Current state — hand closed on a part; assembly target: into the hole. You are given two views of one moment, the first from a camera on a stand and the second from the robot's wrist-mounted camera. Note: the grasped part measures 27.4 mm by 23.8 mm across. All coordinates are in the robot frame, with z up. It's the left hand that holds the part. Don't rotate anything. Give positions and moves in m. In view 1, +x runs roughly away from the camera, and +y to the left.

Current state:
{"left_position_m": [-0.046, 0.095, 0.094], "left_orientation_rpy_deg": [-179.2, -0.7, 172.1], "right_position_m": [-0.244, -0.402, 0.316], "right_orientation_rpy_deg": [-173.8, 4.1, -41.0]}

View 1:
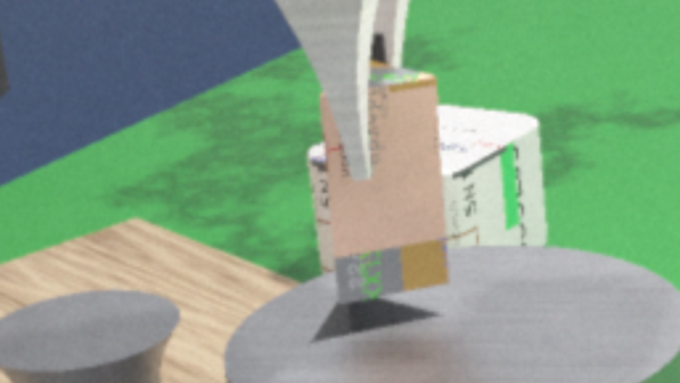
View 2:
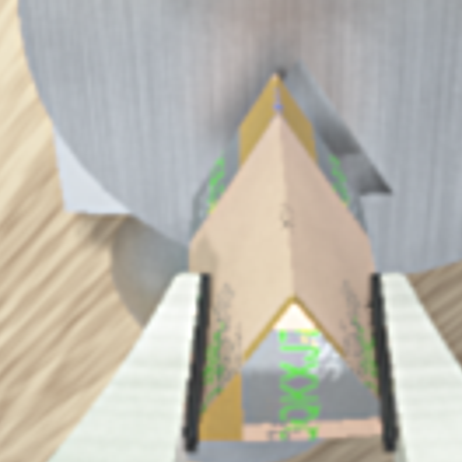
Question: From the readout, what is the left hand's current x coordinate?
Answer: -0.046
